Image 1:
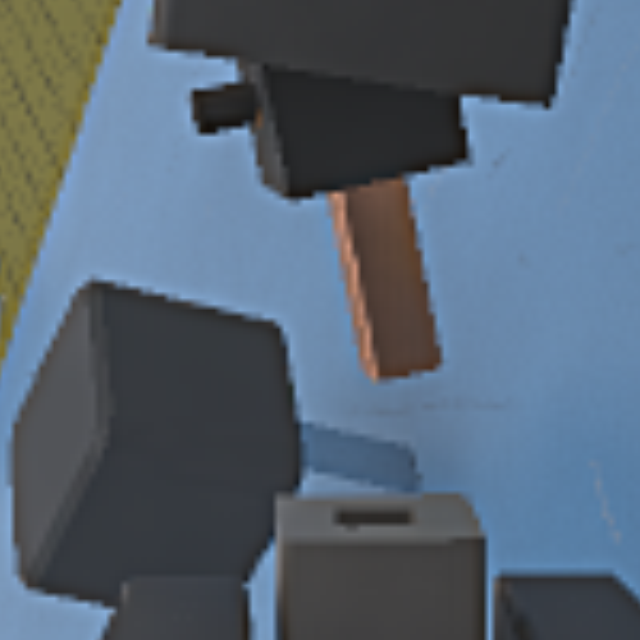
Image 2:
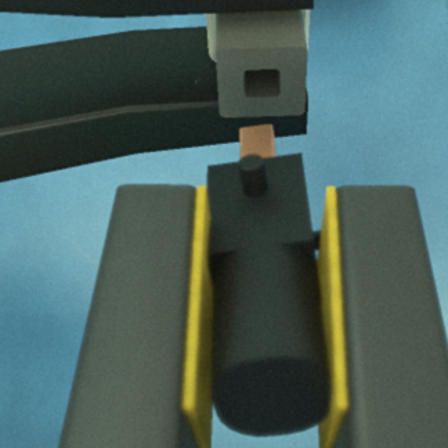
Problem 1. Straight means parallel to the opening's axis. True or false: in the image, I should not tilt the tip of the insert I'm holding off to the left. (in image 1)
False
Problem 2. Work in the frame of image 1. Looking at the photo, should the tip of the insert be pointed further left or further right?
It should be pointed further left.
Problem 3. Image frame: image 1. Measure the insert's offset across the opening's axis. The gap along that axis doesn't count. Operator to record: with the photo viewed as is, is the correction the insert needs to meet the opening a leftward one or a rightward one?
Leftward
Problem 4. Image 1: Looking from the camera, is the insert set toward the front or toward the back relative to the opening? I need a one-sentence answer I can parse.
It is set toward the front.
